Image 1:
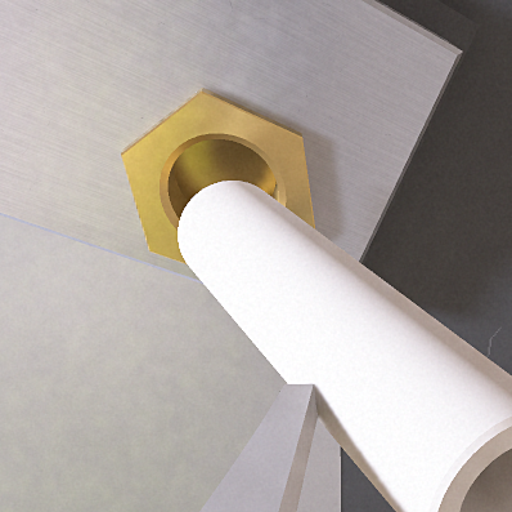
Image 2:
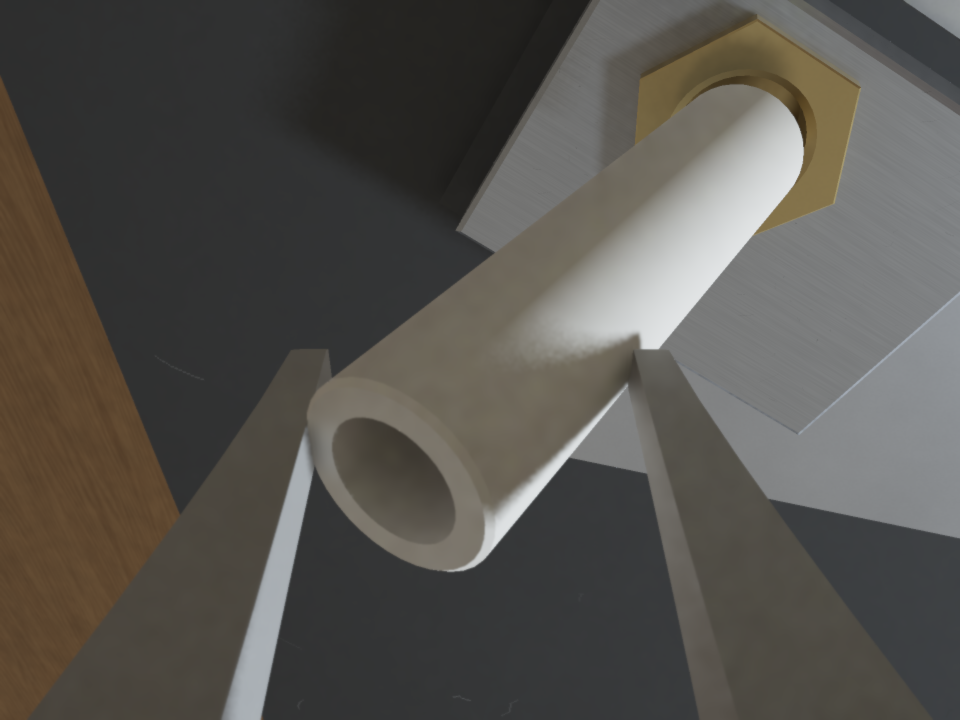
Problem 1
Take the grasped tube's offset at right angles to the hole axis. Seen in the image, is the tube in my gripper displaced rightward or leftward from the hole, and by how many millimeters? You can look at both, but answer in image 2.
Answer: Leftward, 0.8 mm

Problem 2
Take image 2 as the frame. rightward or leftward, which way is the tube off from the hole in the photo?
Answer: leftward

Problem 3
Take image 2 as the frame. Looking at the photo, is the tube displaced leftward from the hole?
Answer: Yes

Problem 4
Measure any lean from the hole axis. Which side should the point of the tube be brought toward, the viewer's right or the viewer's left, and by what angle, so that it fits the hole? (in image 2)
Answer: The viewer's left, 20°

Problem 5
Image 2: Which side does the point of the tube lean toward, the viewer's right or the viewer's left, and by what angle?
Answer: The viewer's right, 20°

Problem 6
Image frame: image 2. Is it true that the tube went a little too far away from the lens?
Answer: No

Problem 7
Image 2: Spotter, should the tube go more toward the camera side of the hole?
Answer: No

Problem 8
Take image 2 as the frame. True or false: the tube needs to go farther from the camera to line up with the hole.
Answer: True
